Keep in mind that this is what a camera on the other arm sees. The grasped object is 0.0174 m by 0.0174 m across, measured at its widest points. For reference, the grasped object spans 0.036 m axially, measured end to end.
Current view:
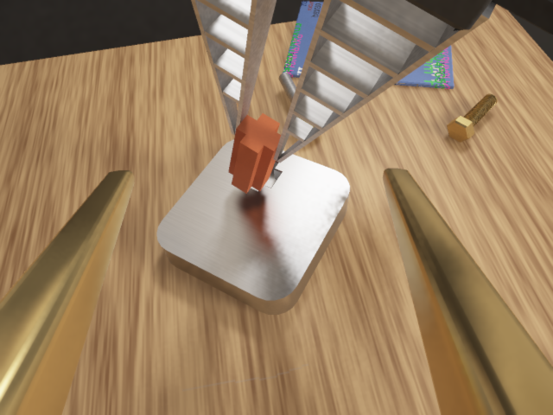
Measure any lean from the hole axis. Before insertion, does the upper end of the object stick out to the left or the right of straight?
right
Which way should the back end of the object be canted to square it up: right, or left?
It should be canted left.
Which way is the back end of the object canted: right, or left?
It's canted right.
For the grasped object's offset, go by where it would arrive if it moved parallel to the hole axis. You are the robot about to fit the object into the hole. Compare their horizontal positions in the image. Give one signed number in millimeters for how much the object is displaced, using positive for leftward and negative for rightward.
+5.2 mm
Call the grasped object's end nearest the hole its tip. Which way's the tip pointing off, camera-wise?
Away from the camera.
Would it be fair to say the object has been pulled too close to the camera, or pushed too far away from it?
pulled
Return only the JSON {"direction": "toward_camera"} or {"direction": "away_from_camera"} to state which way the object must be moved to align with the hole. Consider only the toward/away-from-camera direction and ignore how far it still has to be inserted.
{"direction": "away_from_camera"}
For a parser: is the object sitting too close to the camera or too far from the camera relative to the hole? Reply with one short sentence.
It is too close to the camera.
